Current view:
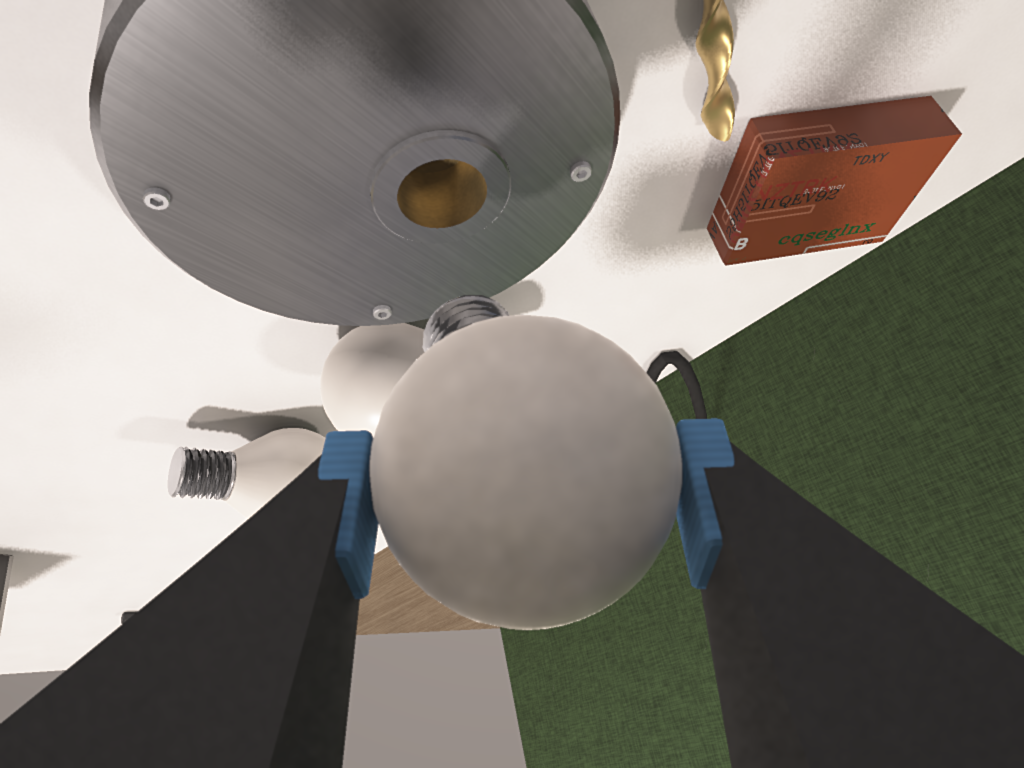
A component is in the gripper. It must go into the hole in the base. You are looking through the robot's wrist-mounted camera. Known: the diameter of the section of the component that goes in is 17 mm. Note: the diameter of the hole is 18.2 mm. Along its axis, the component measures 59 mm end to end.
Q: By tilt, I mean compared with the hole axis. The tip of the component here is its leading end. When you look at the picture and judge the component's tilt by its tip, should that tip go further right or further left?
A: The tip should go further right.

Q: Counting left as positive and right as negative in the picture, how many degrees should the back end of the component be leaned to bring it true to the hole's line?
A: 5°

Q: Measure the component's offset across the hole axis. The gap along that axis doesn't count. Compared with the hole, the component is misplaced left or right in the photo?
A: Left

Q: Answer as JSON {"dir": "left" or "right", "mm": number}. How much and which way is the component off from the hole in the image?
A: {"dir": "left", "mm": 0.8}

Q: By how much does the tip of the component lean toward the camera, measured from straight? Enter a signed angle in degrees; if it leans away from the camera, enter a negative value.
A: -29°

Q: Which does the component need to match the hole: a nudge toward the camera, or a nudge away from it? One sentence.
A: It needs a nudge toward the camera.

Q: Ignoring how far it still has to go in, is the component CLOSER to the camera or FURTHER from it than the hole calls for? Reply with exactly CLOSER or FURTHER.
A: FURTHER
